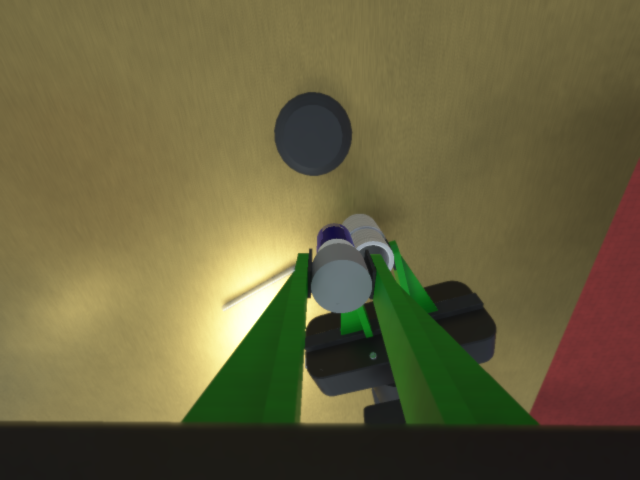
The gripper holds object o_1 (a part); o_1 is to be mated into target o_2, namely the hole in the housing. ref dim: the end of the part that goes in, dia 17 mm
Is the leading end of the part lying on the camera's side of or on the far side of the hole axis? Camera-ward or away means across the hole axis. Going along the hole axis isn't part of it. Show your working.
Tip at (333, 238), hole at (372, 261)
Gap along the axis ≈ 7.3 mm
Pushed straight in, it lands at (333, 234)
Its miss has a component of 38.2 px towards the camera
Scale that way ≈ 1.71 px/mm
Offset = 38.2 / 1.71 = 22.3 mm
Answer: Camera's side
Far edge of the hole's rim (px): (376, 276)
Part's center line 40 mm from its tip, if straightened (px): (340, 278)
